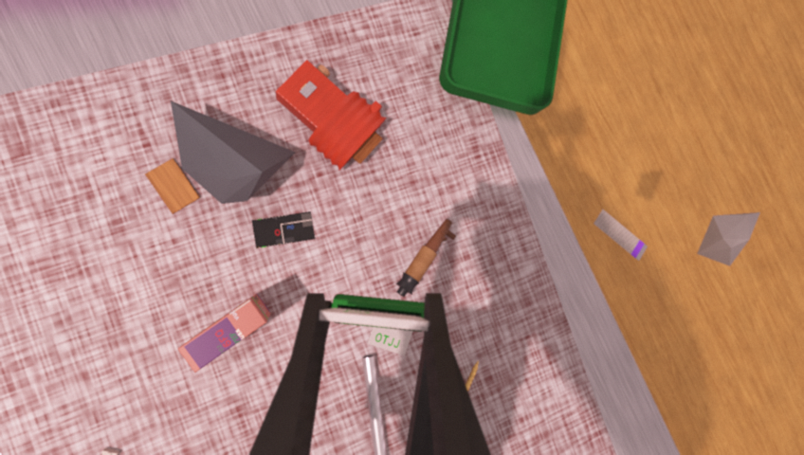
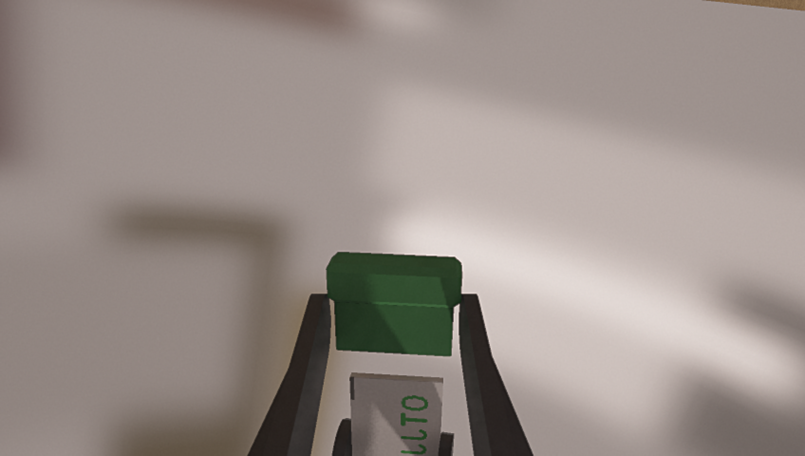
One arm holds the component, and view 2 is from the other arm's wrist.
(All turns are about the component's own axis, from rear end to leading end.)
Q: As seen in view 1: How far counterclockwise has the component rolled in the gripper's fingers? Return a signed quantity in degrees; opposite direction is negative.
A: -6

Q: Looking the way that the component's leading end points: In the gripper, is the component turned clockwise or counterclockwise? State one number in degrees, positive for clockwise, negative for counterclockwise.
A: 6

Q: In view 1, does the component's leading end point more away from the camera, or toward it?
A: Away

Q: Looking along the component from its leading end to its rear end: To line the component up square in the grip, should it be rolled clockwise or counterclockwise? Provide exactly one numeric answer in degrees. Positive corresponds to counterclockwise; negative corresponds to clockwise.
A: -6

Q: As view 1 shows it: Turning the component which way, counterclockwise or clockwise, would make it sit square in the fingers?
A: Counterclockwise
